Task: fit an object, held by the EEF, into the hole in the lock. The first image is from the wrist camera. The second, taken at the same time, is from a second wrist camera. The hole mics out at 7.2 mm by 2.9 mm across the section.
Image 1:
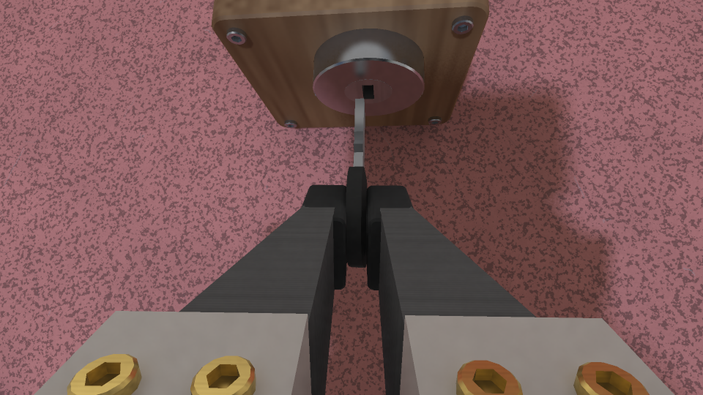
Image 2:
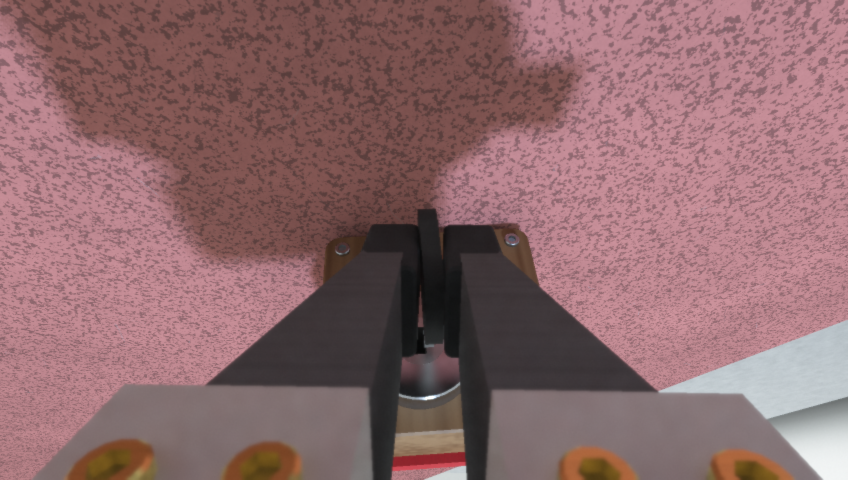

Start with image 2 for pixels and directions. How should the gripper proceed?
Move the object 2 mm left and 2 mm to the far side. Then push it straight in.
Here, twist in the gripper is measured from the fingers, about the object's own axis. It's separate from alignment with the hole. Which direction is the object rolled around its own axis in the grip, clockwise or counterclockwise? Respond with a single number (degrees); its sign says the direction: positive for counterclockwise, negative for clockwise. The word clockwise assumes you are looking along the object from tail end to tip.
5
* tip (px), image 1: (359, 100)
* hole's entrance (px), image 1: (368, 92)
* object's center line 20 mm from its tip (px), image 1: (358, 175)
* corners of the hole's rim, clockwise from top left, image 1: (361, 85), (373, 84), (374, 98), (363, 99)
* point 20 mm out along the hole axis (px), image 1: (367, 164)
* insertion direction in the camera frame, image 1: [0.02, -0.97, 0.22]
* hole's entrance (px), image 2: (420, 340)
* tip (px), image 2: (428, 343)
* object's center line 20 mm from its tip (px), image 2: (429, 303)
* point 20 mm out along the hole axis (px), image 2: (419, 301)
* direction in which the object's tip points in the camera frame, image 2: [0.00, 0.59, 0.81]
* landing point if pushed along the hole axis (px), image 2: (428, 349)
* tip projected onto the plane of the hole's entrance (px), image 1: (360, 87)
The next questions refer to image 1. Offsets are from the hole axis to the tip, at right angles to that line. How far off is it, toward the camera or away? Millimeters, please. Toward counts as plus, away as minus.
+2 mm
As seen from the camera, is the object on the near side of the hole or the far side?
near
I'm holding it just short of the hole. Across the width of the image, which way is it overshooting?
To the left.
